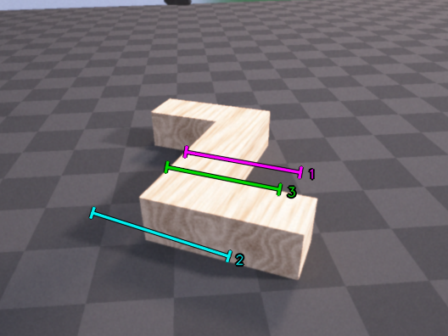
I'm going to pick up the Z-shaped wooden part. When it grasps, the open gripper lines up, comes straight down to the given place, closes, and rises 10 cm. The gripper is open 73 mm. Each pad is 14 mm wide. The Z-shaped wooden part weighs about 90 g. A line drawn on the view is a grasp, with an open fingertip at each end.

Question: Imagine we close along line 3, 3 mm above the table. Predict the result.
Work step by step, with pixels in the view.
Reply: Open fingertips: (166, 167) and (279, 189)
Way in: clear.
The fingers overlap it by 22 mm from their tips.
Width at the pads: 27 mm
Once gripped, the pads press on it head-on.
Weight: about 90 g
Center of mass: (217, 165), 3 mm horizontally from the middle of where it's gripped
The pads can hold that.
Answer: It's held firmly, and lifts cleanly.
